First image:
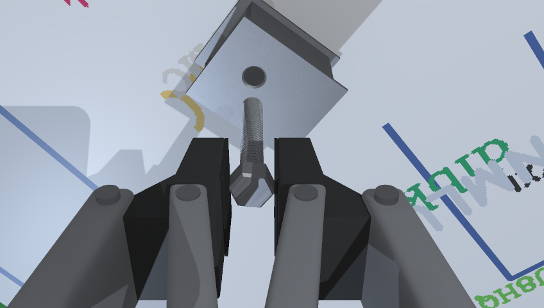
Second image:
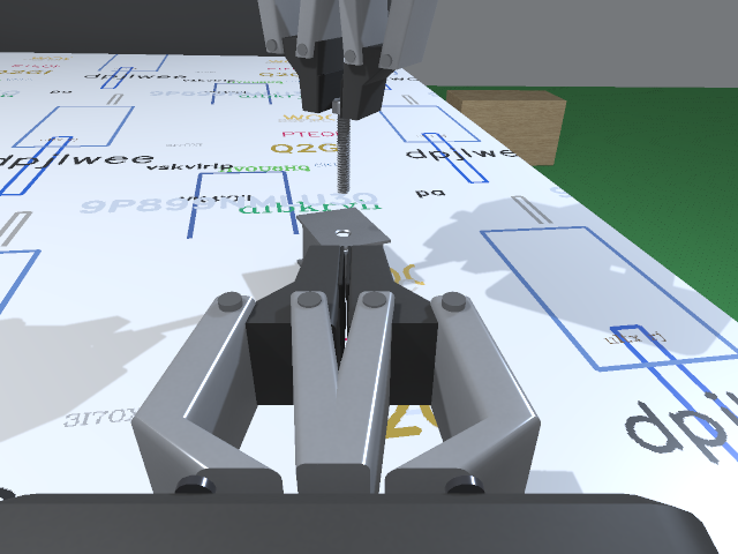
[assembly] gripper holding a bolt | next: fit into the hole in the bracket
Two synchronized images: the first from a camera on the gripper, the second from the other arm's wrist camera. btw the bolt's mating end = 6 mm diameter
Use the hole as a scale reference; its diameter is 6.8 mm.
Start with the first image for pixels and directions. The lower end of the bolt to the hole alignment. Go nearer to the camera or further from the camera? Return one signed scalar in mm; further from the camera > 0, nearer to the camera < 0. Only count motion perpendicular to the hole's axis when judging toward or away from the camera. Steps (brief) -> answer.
The first image: tip at (252, 105), hole at (254, 77)
The second image: tip at (343, 191), hole at (343, 233)
Let g be the gap along the axis, d the offset away from the first image's camera, and s the offset to the right in the first image
s ≈ -0.1 mm
In the first image it looks 8.1 mm out along the axis: 0.43 g + 0.9 d = 8.1
In the second image it looks 18.8 mm out along the axis: 0.9 g + 0.36 d + 0.24 s = 18.8
Solving: g = 21.4 mm, d = -1.2 mm
Answer: +1.2
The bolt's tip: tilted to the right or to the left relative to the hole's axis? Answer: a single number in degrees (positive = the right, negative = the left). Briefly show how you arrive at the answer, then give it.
Tip at (252, 105)
30 mm back along its center line: (251, 163)
If it were straight, that would be at (248, 163)
The difference has a component of 3.0 px to the right
At about 4.08 px/mm, that's 3.0 / 4.08 = 0.7 mm
Its tail end leans asin(0.7 / 30) = 1° that way, so its tip points to the left
Answer: -1
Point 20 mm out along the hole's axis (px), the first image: (252, 107)
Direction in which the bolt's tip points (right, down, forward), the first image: [-0.02, -0.54, 0.84]
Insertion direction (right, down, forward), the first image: [0.00, -0.54, 0.84]
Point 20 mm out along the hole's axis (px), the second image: (344, 193)
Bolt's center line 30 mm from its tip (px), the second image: (343, 126)
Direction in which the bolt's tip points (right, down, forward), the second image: [-0.02, 0.89, 0.46]
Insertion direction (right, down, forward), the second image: [-0.04, 0.88, 0.47]
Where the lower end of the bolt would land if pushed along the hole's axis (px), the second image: (342, 233)
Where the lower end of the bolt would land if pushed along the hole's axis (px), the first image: (254, 73)
